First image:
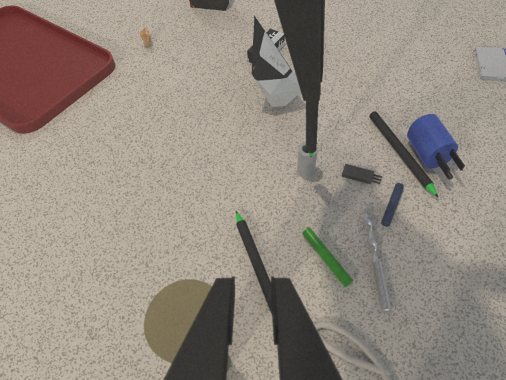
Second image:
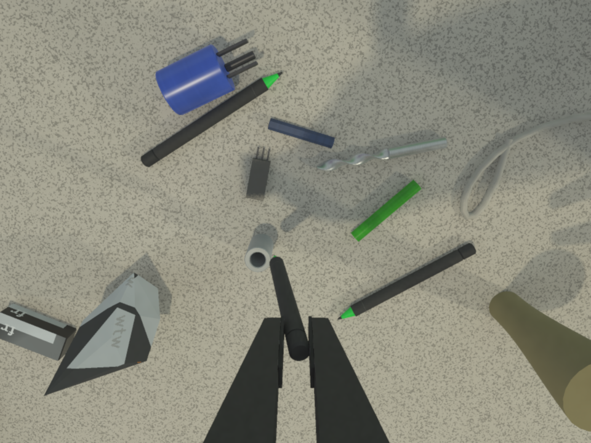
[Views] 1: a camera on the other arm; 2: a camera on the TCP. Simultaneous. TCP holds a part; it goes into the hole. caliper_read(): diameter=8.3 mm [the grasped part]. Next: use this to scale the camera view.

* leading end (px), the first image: (310, 156)
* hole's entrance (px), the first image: (308, 148)
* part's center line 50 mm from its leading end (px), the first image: (311, 119)
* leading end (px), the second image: (274, 255)
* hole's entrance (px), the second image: (257, 259)
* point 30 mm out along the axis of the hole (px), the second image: (252, 278)
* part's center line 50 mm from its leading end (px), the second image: (284, 291)
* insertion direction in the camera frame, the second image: [0.00, -0.24, 0.97]
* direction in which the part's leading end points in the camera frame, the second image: [-0.14, -0.28, 0.95]
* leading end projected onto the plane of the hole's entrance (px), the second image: (274, 254)
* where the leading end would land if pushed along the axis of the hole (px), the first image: (310, 158)
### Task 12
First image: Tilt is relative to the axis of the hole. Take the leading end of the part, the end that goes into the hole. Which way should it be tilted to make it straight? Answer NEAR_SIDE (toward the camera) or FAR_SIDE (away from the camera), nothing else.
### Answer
NEAR_SIDE
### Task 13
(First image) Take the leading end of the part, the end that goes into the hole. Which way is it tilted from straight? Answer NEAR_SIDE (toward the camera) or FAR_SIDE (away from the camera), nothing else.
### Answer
FAR_SIDE
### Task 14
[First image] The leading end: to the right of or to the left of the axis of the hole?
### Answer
right
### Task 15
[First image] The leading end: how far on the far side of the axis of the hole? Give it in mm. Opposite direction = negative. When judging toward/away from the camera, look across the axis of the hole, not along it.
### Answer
-10
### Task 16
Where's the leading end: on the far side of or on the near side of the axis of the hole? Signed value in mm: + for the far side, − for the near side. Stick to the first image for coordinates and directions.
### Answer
-10
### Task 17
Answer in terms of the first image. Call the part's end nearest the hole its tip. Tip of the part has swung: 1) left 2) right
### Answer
2
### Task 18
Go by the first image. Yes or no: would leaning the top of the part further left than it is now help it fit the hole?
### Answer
no
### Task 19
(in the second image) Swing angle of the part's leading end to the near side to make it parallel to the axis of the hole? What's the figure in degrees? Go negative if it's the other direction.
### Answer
0
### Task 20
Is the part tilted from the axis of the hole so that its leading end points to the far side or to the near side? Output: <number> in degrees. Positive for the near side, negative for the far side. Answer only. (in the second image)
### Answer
0
